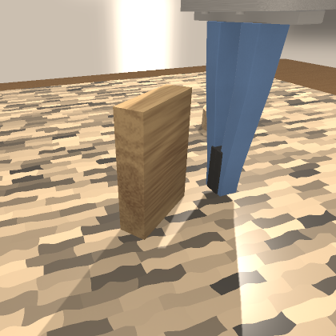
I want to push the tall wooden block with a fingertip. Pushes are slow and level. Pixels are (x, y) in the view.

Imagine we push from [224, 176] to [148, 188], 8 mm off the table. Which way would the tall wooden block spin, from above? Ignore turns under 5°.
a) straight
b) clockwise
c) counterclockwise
c
